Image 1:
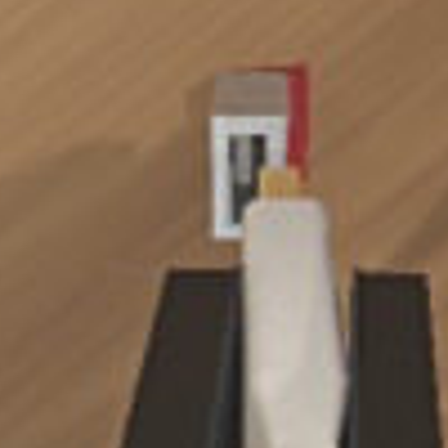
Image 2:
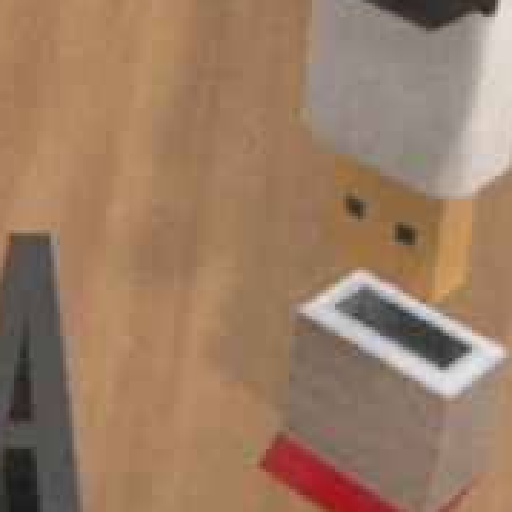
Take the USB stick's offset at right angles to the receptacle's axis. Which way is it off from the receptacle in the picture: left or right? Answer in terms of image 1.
Right
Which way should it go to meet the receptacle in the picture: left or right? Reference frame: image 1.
Left
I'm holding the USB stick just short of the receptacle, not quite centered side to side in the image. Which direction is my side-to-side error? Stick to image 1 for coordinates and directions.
Rightward.
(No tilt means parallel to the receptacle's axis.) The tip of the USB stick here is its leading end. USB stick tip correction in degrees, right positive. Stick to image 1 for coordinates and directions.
3
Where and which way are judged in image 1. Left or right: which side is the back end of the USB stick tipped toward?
Right
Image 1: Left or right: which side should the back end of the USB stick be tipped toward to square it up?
Left
